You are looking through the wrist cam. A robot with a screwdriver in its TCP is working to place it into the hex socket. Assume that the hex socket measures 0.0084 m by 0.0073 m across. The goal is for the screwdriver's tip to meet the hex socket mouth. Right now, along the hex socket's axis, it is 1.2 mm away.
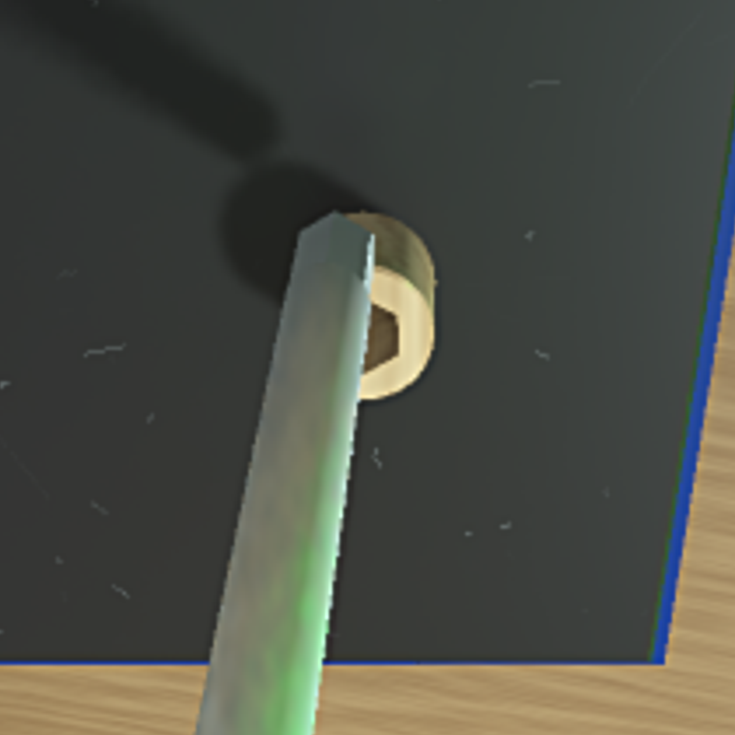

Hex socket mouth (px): (361, 336)
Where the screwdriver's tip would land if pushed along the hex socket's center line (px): (337, 244)
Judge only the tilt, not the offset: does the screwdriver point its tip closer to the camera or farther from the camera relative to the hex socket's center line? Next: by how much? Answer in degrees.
1° farther
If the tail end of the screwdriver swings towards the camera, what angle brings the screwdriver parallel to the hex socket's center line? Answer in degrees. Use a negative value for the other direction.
-1
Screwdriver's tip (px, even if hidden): (337, 250)
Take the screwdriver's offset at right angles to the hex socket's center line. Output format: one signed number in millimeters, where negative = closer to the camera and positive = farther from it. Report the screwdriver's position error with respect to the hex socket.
-9
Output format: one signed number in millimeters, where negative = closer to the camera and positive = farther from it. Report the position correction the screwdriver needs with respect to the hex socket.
9
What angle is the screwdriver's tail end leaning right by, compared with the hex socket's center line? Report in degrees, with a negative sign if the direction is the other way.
-2
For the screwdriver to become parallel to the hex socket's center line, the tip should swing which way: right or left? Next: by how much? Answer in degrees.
2° left
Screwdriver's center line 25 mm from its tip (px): (312, 395)
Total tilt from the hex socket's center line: 2°
